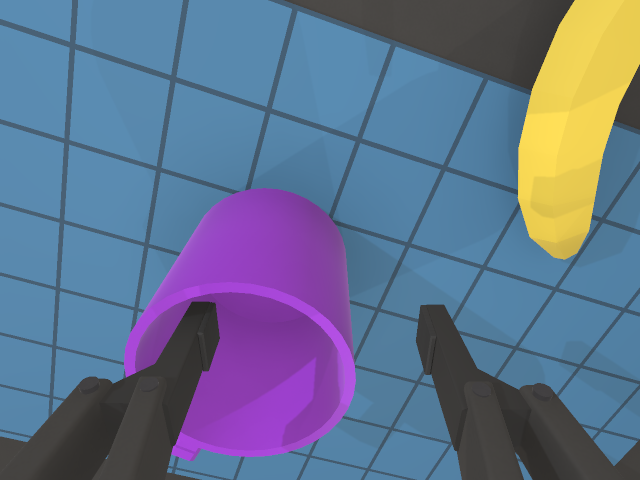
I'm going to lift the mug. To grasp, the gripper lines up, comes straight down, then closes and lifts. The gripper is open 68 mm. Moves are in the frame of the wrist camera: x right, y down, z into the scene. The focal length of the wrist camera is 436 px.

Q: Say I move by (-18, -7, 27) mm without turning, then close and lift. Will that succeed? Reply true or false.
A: false
